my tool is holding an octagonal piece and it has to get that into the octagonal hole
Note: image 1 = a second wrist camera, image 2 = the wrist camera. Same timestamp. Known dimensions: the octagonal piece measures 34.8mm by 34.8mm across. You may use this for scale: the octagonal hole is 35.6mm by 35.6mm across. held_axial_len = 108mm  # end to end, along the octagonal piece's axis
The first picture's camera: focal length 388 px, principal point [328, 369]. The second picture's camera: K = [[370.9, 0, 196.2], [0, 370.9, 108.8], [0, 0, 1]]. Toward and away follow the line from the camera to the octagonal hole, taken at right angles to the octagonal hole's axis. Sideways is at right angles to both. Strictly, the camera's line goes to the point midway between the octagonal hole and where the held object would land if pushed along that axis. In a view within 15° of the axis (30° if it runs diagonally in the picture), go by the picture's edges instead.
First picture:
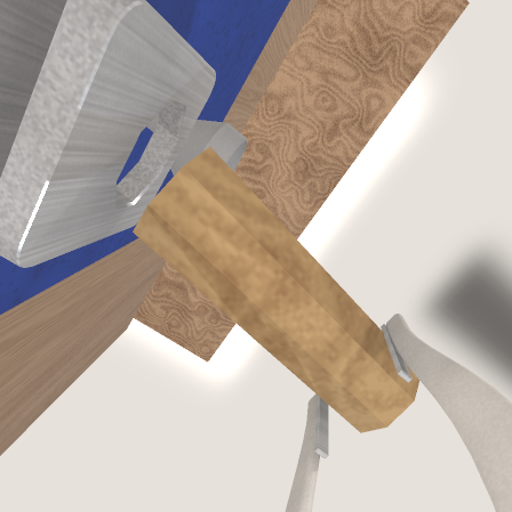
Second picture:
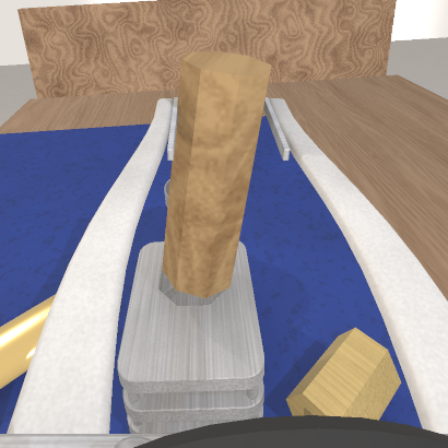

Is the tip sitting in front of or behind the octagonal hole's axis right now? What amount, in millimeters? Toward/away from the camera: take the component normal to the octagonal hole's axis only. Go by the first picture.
in front, 5.1 mm

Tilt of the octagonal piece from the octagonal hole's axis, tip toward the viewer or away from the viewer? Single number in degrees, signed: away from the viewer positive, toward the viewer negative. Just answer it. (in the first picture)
-2

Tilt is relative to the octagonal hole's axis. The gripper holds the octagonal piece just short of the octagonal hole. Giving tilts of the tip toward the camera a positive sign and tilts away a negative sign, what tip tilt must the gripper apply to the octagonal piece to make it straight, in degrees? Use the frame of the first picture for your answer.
-2°

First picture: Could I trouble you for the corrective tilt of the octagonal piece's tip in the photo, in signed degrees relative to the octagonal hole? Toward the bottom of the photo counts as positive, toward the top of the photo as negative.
+9°

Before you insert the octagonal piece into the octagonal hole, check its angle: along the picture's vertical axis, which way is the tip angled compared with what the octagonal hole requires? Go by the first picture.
Up

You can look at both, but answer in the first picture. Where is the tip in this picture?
[174, 192]

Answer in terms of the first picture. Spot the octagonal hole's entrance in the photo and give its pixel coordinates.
[151, 157]

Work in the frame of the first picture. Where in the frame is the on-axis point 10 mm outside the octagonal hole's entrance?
[180, 179]

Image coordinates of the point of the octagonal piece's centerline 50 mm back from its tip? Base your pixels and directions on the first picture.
[286, 301]

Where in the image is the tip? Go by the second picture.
[198, 267]

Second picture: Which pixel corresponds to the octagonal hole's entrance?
[193, 275]

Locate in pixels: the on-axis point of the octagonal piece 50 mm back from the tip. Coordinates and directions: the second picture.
[210, 184]

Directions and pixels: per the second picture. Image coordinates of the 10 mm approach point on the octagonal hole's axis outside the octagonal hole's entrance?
[192, 261]

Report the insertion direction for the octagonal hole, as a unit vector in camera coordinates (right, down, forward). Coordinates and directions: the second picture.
[0.05, 0.93, 0.37]

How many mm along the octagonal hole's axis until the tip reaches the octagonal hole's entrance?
11.5 mm

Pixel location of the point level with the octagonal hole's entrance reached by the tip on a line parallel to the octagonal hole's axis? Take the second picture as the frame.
[199, 284]

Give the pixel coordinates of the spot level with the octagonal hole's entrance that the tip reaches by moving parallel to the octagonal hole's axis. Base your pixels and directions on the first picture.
[140, 166]
